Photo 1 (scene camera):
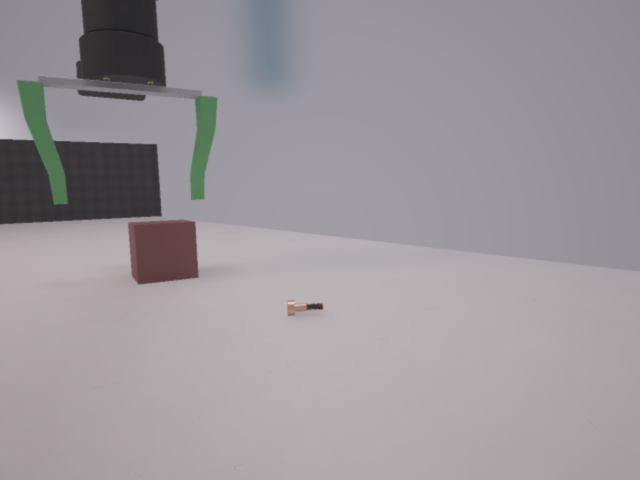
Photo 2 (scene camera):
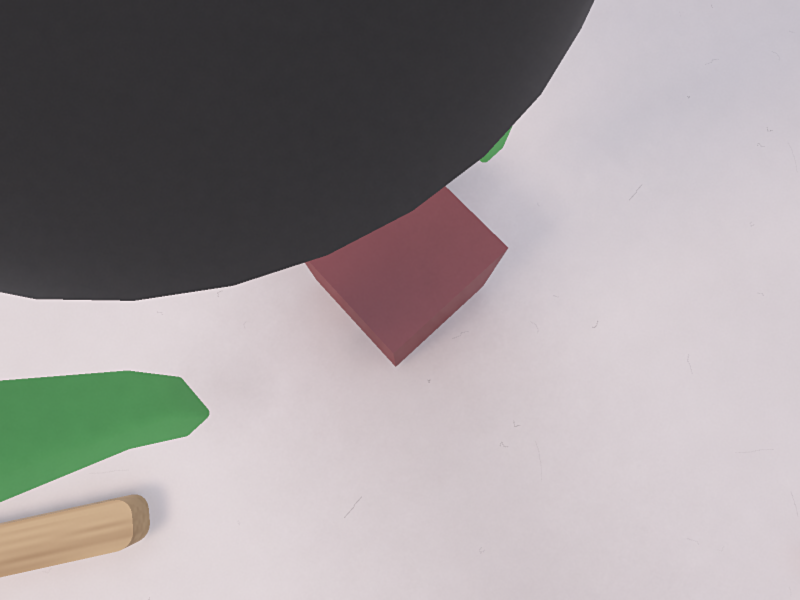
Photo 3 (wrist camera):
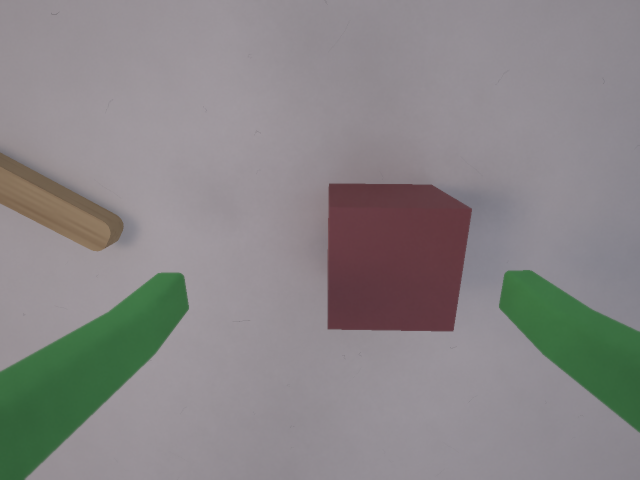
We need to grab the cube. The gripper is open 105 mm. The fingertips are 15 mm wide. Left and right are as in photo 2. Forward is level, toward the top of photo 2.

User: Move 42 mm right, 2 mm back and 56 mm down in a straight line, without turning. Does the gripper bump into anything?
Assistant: No
